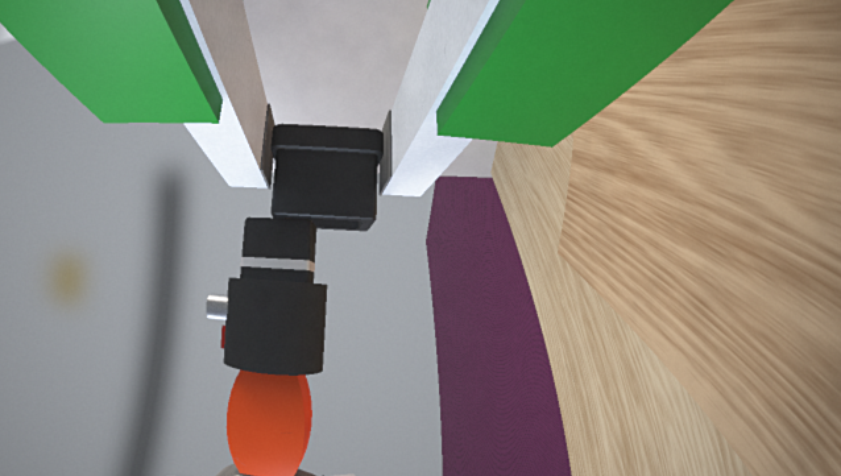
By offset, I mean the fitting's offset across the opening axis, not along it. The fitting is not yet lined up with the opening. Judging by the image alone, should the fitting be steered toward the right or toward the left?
Toward the right

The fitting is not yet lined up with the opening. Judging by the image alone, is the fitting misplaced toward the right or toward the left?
Toward the left
